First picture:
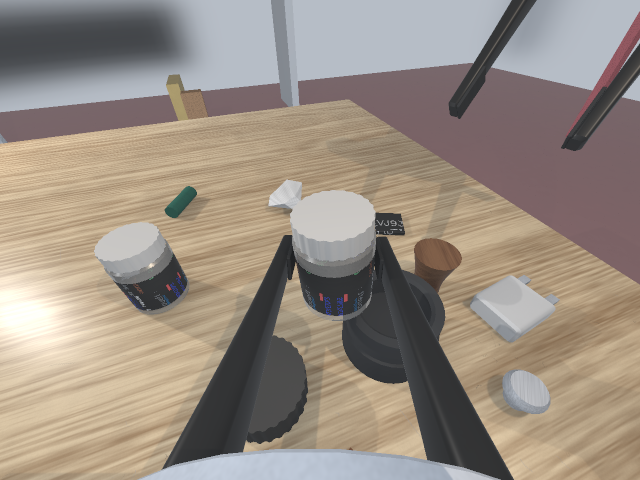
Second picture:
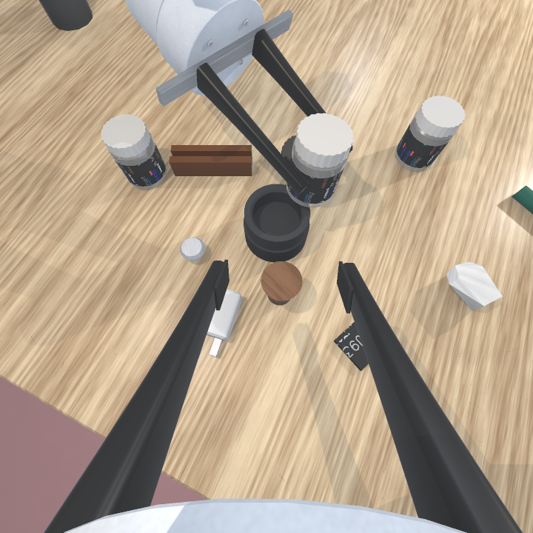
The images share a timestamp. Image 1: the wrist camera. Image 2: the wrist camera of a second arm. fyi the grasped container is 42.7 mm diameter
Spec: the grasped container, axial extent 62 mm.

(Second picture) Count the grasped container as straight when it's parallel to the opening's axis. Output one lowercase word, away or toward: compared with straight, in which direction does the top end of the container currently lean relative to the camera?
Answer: away

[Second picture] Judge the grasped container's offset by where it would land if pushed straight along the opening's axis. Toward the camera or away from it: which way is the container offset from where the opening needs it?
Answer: Away

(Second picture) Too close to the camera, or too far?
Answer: Too far.

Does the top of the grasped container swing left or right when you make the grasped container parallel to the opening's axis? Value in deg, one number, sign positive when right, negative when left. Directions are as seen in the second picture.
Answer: -2

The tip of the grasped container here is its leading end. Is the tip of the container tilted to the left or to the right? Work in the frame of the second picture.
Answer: The tip is tilted to the left.
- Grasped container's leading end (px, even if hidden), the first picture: [337, 292]
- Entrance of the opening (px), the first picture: [395, 303]
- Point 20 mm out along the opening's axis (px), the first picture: [400, 282]
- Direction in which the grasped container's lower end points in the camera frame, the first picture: [0.08, 0.74, 0.67]
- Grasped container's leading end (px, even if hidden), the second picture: [309, 188]
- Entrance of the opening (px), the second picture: [277, 211]
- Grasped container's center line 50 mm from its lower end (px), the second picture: [321, 146]
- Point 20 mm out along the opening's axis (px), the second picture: [278, 198]
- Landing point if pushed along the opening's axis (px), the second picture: [309, 191]
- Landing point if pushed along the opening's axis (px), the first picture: [336, 296]

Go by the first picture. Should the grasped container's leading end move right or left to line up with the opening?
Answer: Right

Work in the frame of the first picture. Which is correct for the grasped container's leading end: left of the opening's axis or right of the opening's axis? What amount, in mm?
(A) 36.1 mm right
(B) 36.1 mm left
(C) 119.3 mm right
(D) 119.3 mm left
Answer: B
